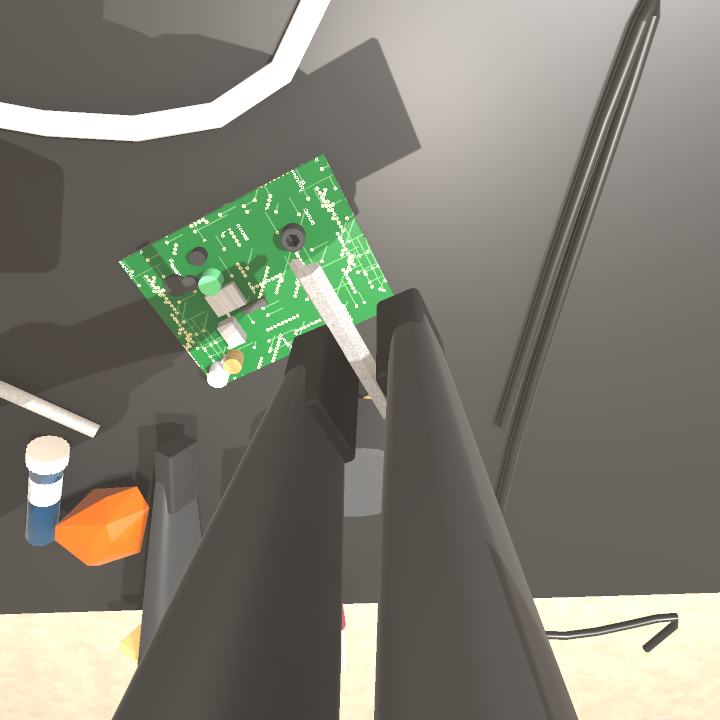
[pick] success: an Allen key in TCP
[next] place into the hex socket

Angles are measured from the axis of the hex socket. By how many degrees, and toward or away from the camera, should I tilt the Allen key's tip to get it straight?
7 degrees, toward the camera.
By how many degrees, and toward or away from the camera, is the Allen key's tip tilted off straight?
7 degrees, away from the camera.
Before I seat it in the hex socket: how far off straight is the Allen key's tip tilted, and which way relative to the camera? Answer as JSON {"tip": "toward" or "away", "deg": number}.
{"tip": "away", "deg": 7}
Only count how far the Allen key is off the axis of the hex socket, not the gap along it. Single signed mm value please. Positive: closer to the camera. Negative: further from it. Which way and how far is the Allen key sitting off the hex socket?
-0.8
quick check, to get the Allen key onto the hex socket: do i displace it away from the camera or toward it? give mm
toward the camera, 0.8 mm
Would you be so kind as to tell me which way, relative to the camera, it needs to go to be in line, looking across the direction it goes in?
Toward the camera
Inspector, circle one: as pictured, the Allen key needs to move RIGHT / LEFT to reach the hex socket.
Left
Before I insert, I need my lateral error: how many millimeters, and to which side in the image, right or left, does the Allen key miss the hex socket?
2.0 mm, right
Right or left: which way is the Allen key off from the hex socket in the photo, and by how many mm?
Right, 2.0 mm
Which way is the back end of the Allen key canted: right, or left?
It's canted right.
